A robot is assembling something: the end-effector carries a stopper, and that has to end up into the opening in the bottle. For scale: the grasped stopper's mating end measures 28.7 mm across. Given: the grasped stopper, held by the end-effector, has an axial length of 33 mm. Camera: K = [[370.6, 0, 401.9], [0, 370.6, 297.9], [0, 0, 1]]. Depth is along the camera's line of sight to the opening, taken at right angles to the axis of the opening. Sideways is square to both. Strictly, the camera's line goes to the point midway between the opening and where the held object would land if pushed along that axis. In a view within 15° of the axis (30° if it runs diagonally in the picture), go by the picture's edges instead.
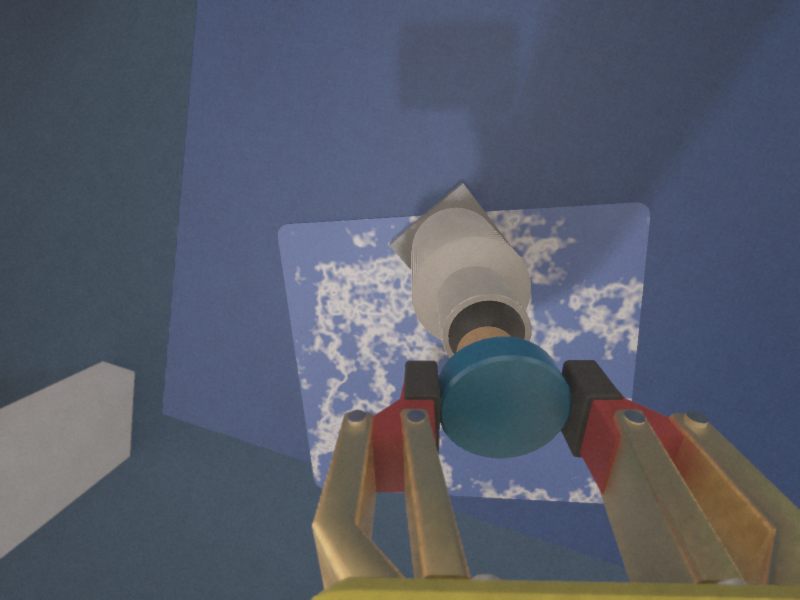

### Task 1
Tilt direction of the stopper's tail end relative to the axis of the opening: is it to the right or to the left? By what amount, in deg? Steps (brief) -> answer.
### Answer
Leading end at [485, 351]
30 mm back along its center line: [502, 405]
If it were straight, that would be at [503, 402]
The difference has a component of 1.6 px to the left
At about 3.27 px/mm, that's 1.6 / 3.27 = 0.5 mm
Its tail end leans asin(0.5 / 30) = 1° that way, so its leading end points to the right
Final answer: Left, 1°
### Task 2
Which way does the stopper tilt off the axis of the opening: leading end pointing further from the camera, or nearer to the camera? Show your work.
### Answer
Leading end at [485, 351]
30 mm back along its center line: [502, 405]
If it were straight, that would be at [503, 402]
The difference has a component of 2.5 px further from the camera
At about 2.61 px/mm, that's 2.5 / 2.61 = 1.0 mm
Its tail end leans asin(1.0 / 30) = 2° that way, so its leading end points nearer to the camera
Final answer: Nearer
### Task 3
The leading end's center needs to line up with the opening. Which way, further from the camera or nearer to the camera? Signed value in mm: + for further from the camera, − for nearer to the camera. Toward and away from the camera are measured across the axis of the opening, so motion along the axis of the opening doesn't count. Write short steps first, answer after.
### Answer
Leading end at [485, 351], opening at [486, 335]
Gap along the axis ≈ 2.5 mm
Pushed straight in, it lands at [484, 348]
Its miss has a component of 11.7 px further from the camera
Scale that way ≈ 2.24 px/mm
Offset = 11.7 / 2.24 = 5.2 mm
Final answer: -5.2
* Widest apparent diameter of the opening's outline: 78 px
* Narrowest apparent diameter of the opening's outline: 66 px
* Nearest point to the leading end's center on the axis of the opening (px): [487, 338]
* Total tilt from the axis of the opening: 2°
